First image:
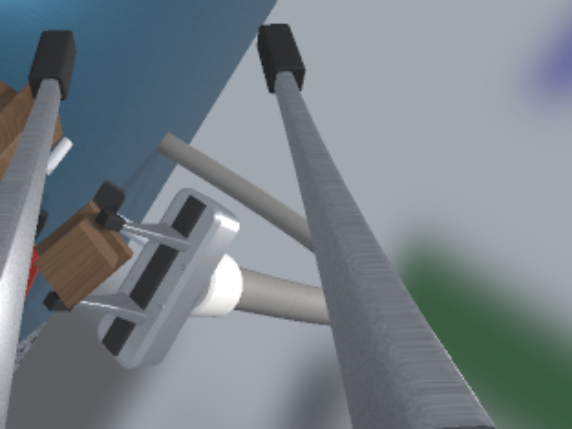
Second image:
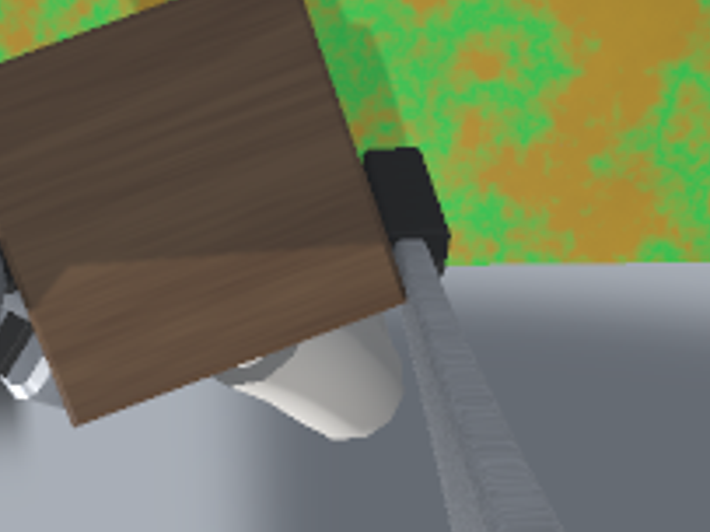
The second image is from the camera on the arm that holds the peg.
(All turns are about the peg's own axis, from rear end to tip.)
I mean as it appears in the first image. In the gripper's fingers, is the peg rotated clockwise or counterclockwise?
Clockwise

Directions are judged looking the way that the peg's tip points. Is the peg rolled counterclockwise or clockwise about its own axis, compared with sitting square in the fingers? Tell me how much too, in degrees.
Counterclockwise, 19°

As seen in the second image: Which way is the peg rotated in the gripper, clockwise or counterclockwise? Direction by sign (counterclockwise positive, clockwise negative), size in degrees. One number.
19

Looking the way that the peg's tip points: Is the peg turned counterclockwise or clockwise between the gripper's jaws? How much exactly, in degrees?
Counterclockwise, 19°
